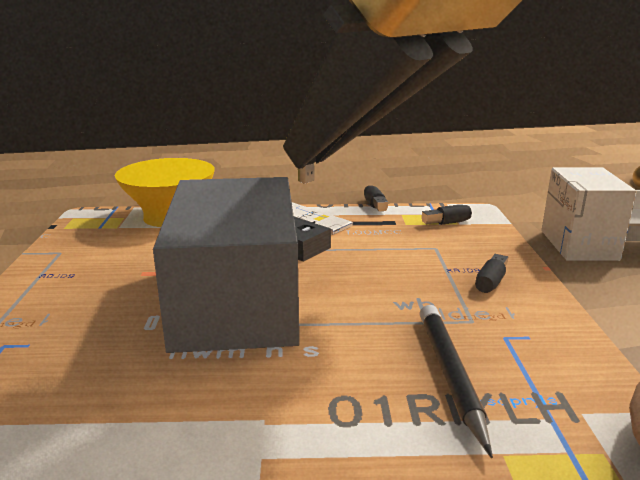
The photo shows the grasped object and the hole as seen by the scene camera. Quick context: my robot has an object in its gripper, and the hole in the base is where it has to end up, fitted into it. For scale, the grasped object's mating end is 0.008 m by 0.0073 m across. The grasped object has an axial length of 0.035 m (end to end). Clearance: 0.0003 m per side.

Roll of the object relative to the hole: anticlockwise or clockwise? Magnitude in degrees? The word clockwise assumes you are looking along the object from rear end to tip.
Unclear from this view: somewhere between 30 degrees clockwise and 6 degrees anticlockwise. I'd look again from closer, or from another side.
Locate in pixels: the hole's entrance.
(305,227)
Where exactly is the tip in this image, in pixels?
(305,181)
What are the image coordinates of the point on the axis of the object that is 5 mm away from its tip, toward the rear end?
(305,173)
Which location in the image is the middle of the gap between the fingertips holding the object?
(302,155)
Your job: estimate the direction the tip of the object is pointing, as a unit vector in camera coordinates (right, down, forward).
[0.00, 0.91, 0.41]
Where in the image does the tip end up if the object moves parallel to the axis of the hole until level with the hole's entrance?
(306,227)
